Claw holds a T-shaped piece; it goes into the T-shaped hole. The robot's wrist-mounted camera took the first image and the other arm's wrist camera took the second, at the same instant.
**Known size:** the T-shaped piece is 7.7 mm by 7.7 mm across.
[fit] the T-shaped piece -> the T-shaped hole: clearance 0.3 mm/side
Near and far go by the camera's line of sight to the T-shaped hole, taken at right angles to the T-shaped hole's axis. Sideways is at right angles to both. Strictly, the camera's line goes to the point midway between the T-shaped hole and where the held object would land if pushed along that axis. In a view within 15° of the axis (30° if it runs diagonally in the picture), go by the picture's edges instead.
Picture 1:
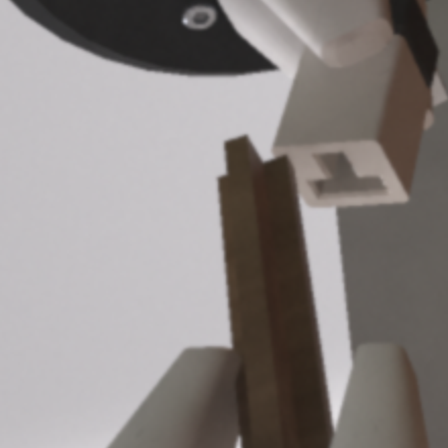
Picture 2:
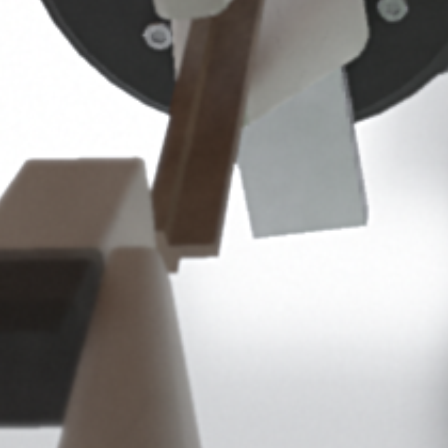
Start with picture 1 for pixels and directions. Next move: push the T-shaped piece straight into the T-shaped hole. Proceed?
Not yet. Tilt the T-shaped piece's back end 18° left and 11° away from the camera, pivoting on its tip. Roll it 2° counterclockwise, as seen from its back end. Shift the T-shaped piece 10.3 mm right and 3.7 mm away from the camera. Then push it straight in.
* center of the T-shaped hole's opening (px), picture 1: (341, 175)
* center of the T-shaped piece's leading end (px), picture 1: (248, 158)
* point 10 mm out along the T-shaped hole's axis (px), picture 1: (321, 250)
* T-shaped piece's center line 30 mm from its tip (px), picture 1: (275, 398)
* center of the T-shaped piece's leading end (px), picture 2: (182, 252)
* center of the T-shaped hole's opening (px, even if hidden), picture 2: (90, 211)
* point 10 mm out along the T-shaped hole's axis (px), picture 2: (116, 161)
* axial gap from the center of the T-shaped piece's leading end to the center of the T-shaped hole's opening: 2.9 mm
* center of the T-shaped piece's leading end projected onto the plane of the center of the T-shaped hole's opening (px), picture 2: (176, 268)
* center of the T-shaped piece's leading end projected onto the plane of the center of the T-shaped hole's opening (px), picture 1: (255, 138)
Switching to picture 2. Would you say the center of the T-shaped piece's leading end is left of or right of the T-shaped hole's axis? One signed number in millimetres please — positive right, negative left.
10.6
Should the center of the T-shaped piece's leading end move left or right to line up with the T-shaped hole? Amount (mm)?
left, 10.6 mm
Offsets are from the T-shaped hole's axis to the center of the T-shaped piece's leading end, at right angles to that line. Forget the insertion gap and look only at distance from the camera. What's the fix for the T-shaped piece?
Move it toward the camera.
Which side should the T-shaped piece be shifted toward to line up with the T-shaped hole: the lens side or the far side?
the lens side
